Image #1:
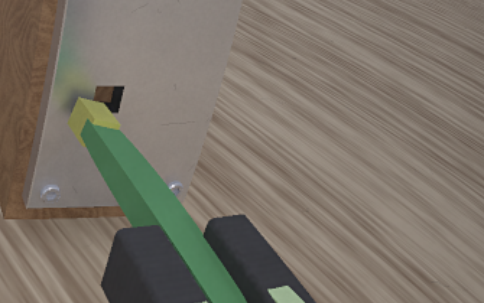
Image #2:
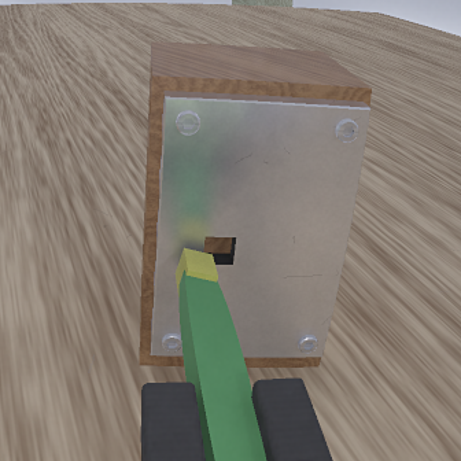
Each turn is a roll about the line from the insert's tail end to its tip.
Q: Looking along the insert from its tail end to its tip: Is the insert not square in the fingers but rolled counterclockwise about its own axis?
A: no
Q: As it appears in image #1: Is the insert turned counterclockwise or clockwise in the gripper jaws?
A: clockwise
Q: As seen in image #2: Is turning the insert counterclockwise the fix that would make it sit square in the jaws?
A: yes
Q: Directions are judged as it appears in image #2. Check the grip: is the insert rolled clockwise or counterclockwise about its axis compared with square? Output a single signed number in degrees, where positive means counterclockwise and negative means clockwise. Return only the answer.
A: -14.9
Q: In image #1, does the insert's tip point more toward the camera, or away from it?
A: away
